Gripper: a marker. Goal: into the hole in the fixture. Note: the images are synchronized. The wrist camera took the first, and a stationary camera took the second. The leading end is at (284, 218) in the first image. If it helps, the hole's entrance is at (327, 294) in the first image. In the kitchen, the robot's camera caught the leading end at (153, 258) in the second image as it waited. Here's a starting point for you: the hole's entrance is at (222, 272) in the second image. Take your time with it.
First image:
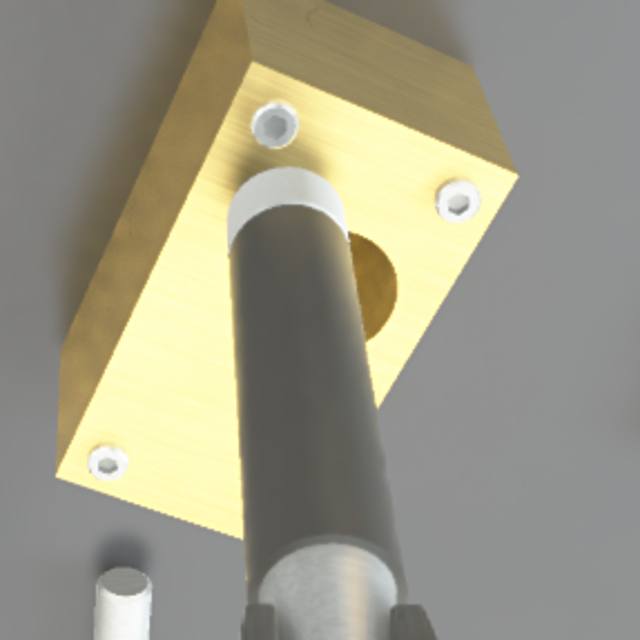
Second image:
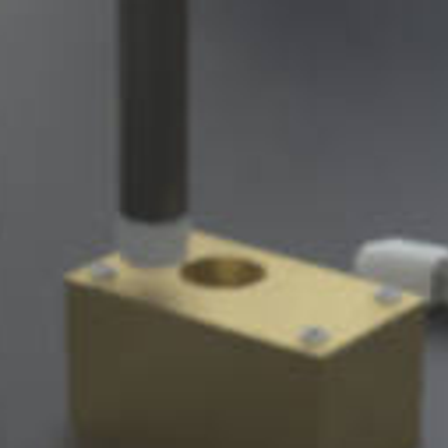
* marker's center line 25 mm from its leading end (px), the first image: (296, 325)
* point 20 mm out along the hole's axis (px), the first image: (344, 378)
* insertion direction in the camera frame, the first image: [-0.04, -0.67, 0.74]
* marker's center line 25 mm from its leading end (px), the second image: (153, 143)
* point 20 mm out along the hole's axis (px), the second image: (223, 180)
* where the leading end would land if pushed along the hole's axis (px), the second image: (153, 278)
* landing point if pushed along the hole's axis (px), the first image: (281, 202)
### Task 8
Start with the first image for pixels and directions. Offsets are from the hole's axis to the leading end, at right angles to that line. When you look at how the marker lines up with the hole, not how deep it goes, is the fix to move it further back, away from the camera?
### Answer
Yes
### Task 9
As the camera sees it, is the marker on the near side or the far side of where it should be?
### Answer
the near side
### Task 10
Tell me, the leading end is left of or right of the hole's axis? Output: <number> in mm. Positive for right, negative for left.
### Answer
-3.4
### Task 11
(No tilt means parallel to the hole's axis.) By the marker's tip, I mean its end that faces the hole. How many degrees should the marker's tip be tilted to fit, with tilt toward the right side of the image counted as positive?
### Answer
-2°
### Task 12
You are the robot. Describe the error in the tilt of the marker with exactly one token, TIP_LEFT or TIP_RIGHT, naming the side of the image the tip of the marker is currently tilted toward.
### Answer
TIP_RIGHT
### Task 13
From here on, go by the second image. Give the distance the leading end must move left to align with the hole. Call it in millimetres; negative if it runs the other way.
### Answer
-13.9
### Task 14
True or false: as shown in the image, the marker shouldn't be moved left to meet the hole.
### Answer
True
